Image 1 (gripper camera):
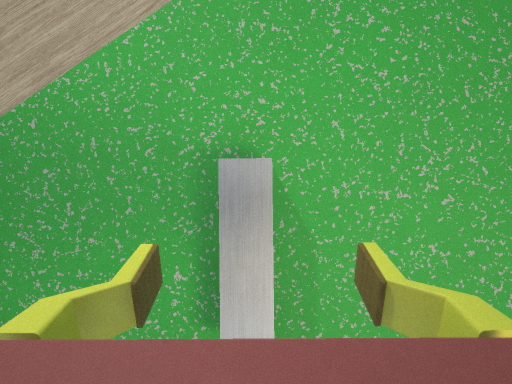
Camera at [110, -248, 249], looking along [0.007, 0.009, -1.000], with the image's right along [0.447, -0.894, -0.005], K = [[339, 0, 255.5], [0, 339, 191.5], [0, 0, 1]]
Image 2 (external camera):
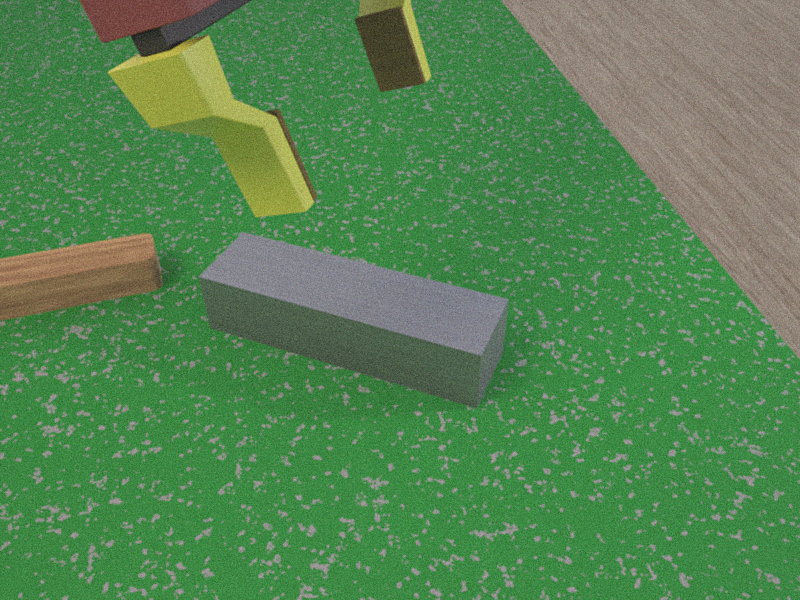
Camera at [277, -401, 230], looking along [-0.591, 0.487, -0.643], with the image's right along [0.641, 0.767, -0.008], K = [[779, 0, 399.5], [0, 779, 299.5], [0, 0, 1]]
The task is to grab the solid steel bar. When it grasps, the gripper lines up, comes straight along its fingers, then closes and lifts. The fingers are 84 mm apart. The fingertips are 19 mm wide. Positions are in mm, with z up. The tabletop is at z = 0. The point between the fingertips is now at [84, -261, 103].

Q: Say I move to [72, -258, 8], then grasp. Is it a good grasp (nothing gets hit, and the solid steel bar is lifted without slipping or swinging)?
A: Yes

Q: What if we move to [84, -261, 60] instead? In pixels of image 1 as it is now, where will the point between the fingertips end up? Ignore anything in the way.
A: [258, 247]

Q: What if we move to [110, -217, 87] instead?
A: [199, 167]

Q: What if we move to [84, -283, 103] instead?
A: [304, 286]

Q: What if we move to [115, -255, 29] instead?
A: [270, 193]
